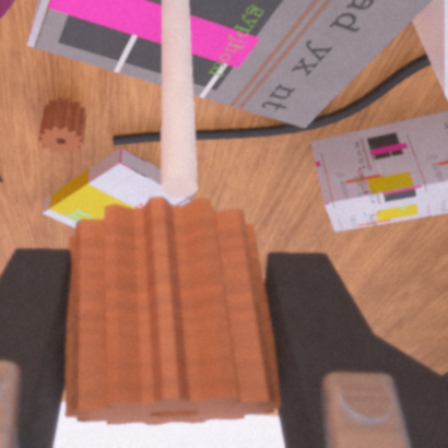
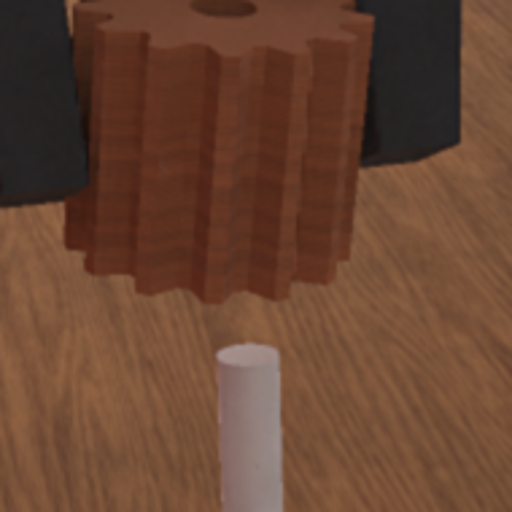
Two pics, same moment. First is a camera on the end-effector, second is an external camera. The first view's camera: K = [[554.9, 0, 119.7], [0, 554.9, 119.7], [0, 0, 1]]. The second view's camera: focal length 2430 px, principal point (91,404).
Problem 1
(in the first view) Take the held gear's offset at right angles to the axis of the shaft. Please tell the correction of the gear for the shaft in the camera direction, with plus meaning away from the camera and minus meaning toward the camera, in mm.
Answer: +2.9 mm
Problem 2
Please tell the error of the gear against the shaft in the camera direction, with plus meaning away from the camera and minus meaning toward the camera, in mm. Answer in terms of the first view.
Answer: -2.9 mm
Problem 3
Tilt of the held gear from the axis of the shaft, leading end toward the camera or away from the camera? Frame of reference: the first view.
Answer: Toward
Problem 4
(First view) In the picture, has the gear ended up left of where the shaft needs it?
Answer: Yes
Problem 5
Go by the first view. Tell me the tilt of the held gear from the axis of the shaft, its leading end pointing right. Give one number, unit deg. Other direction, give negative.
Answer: -4
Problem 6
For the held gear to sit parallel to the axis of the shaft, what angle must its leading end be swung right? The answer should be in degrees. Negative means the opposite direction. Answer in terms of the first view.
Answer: 4
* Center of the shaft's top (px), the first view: (179,187)
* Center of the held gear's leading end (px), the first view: (160,236)
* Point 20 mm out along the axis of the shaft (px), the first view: (181,303)
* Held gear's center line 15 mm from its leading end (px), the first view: (168,340)
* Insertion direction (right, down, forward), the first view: [0.05, -0.76, 0.65]
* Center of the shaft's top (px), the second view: (247,354)
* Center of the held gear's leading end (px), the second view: (206,244)
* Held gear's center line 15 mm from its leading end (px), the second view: (216,98)
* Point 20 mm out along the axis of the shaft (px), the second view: (242,157)
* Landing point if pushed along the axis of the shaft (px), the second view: (210,348)
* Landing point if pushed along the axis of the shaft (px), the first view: (161,177)
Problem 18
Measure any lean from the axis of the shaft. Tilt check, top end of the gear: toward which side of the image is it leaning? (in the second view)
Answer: Right
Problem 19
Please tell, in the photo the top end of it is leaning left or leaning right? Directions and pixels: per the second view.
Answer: right
